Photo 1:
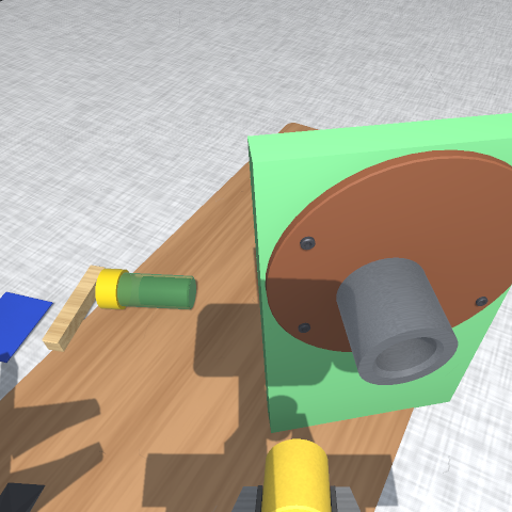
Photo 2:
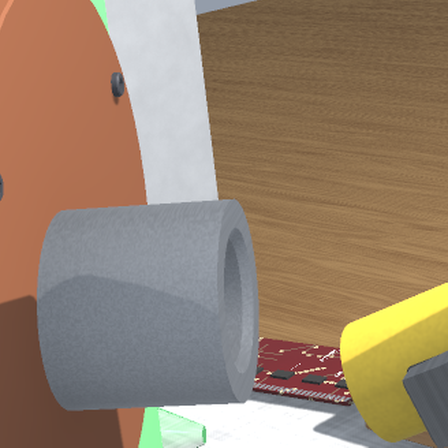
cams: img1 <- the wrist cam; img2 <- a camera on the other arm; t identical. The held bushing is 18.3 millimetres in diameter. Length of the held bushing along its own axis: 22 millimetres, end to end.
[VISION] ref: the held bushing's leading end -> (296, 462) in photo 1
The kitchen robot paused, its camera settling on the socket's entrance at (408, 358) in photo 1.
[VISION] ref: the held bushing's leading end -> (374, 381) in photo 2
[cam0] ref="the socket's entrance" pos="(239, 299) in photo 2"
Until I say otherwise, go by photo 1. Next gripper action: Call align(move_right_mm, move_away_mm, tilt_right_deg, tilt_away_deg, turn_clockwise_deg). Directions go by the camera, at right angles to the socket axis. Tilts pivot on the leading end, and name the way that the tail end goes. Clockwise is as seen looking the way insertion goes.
align(43.2, 12.2, 5, 25, 0)
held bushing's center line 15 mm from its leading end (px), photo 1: (296, 508)
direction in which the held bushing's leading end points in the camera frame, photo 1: [0.00, -0.40, 0.92]
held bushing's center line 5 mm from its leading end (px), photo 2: (403, 370)
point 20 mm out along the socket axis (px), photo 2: (350, 294)
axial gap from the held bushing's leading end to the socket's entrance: 28.4 mm
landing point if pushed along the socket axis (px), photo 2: (186, 389)
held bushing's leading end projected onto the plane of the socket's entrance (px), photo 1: (281, 376)
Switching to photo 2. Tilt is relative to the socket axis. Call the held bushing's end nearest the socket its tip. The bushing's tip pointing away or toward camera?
away
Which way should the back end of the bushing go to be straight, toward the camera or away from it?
Away from the camera, by 19°.
